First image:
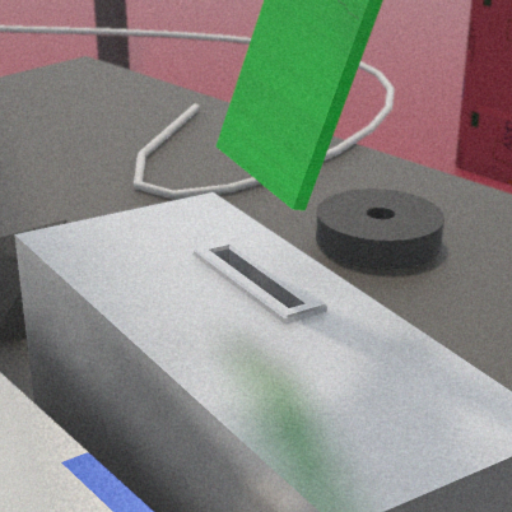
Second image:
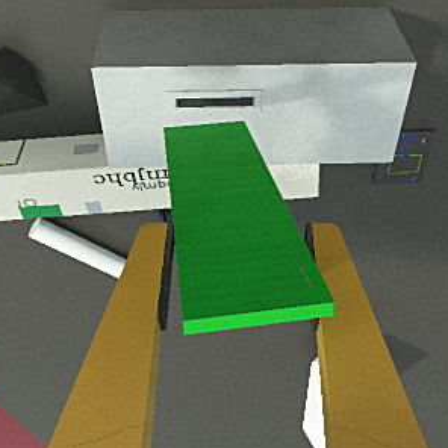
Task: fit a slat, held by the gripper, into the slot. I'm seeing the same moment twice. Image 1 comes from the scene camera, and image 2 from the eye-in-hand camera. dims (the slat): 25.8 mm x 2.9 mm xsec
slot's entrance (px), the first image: (258, 274)
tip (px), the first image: (258, 178)
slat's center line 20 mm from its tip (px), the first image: (295, 72)
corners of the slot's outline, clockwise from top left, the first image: (212, 249), (228, 245), (306, 301), (289, 306)
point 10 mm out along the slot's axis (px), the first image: (258, 224)
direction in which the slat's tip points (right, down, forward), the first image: [-0.37, 0.84, 0.40]
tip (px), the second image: (204, 128)
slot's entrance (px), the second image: (215, 103)
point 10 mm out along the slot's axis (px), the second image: (215, 120)
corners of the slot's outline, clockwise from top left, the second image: (176, 99), (254, 98), (253, 107), (176, 108)
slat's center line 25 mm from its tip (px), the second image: (213, 157)
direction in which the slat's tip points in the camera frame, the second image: [-0.14, -0.40, 0.90]
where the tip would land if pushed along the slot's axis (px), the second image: (204, 97)
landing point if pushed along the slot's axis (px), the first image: (258, 264)
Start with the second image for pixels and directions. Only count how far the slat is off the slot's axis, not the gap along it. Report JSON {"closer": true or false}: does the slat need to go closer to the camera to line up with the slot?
{"closer": false}
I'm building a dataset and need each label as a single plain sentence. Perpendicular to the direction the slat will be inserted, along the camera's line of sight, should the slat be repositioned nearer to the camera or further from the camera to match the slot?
It should be repositioned further from the camera.
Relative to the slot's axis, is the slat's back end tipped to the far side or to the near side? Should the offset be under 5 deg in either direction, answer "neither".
near side
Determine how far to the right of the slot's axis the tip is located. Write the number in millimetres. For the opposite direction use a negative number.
-3.7
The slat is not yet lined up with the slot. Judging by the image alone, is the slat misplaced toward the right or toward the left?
Toward the left
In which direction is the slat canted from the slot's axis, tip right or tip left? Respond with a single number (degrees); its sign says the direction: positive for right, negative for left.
-6
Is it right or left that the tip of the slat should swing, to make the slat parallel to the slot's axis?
right
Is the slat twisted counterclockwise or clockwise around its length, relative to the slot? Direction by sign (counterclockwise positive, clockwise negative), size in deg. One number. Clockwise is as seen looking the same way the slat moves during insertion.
1
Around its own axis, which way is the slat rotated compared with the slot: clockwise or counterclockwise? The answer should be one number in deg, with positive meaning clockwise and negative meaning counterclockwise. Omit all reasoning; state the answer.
-1
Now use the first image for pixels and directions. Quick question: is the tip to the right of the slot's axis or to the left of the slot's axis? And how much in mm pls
0.1 mm right
